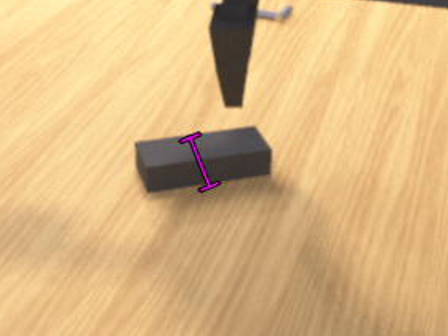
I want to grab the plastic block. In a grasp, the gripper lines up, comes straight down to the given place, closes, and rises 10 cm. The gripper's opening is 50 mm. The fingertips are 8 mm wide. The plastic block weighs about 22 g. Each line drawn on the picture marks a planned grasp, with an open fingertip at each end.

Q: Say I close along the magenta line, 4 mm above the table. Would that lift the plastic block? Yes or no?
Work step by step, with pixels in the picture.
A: Open fingertips: (190, 137) and (209, 186)
Way in: clear.
The fingers overlap it by 11 mm from their tips.
Width at the pads: 26 mm
Once gripped, the pads press on it head-on.
Weight: about 22 g
Center of mass: (203, 158), 1 mm horizontally from the middle of where it's gripped
The pads can hold that.
Answer: Yes
